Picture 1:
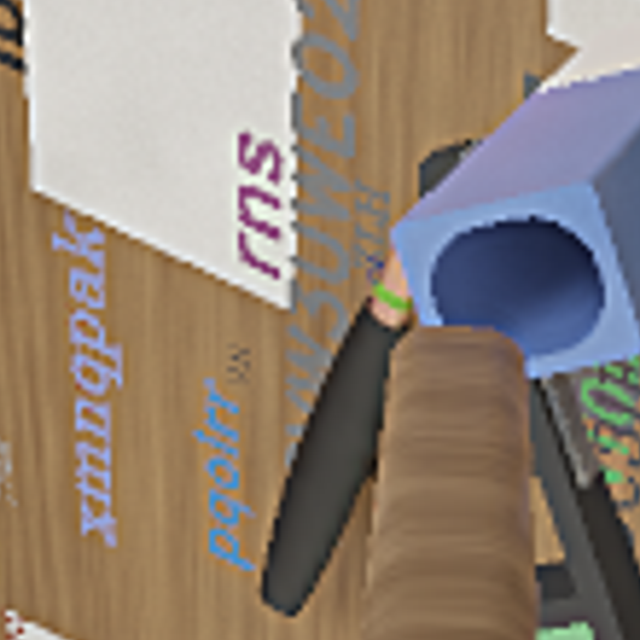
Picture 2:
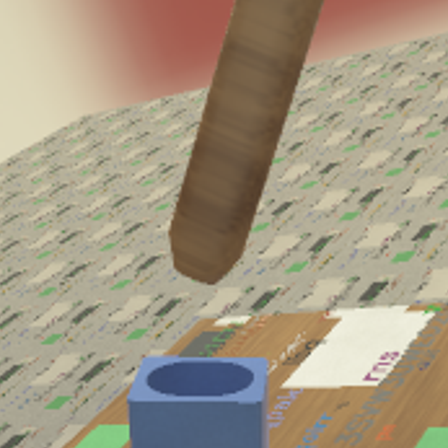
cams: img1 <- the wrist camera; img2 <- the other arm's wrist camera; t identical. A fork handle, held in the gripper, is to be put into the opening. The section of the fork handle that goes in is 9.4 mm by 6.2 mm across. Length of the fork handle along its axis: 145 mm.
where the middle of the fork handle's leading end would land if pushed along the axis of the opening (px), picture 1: (517, 290)
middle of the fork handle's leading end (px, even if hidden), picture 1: (459, 355)
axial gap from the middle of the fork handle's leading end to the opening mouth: 13.8 mm
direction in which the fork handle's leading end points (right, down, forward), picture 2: [-0.32, 0.87, 0.39]
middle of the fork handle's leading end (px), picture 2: (196, 274)
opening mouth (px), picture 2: (200, 378)
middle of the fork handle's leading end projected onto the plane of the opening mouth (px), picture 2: (200, 378)
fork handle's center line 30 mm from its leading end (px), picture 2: (271, 27)
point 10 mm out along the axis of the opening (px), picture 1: (476, 337)
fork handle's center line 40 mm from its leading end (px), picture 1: (453, 550)
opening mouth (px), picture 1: (517, 290)
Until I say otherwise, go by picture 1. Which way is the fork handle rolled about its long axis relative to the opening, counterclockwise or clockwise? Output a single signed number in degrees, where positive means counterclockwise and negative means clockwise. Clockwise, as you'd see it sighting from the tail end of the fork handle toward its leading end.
-21
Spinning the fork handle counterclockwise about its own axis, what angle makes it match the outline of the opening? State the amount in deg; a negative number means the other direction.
+21
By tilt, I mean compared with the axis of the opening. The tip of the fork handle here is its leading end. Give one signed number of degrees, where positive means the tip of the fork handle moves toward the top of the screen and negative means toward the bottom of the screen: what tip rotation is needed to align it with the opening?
4
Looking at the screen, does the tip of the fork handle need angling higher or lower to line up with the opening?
Higher
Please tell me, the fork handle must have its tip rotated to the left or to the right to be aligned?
To the right.
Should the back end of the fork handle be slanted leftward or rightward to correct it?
It should be slanted leftward.
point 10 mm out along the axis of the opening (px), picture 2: (197, 303)
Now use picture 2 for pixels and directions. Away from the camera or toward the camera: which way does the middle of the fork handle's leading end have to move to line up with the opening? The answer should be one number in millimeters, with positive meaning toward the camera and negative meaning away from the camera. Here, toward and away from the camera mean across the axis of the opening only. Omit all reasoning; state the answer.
0.0
